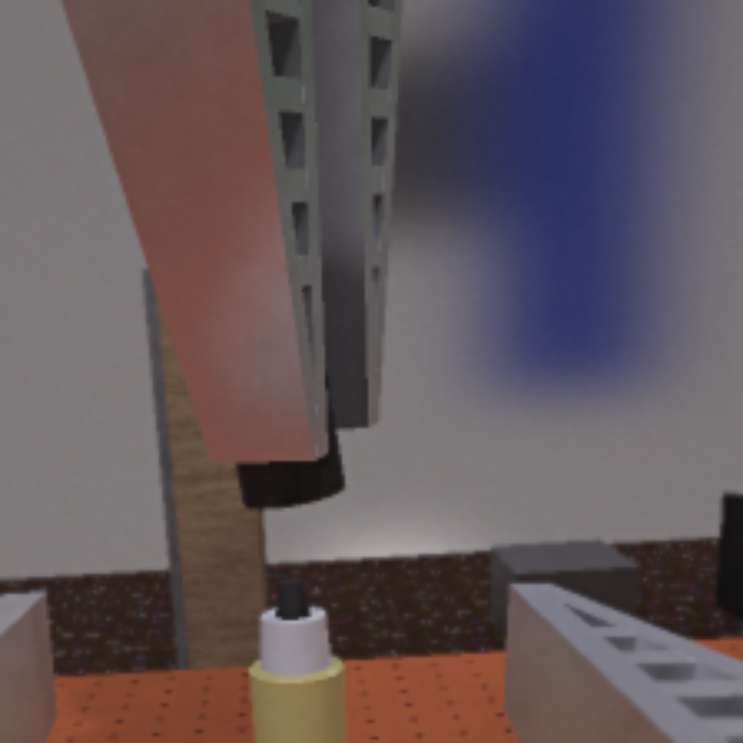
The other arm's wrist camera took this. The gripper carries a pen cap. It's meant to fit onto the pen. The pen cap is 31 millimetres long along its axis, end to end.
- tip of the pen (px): [291, 581]
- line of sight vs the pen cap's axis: 80°
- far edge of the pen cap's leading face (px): [293, 487]
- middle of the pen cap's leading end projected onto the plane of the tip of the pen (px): [299, 579]
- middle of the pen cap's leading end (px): [294, 496]
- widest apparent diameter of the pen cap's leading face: 104 px
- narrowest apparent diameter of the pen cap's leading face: 19 px
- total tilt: 7°
